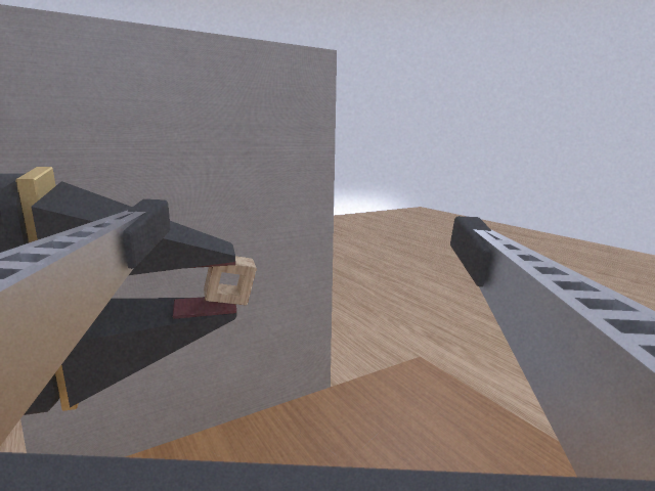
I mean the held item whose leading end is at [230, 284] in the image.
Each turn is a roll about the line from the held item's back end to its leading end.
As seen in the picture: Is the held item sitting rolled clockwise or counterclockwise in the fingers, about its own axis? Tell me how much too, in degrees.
Clockwise, 13.7 degrees

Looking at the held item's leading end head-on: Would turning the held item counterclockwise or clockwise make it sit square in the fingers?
Counterclockwise

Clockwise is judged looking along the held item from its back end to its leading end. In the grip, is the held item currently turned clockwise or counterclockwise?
Counterclockwise

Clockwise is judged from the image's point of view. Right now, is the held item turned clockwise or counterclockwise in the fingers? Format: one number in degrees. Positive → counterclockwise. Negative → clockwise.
-13.7
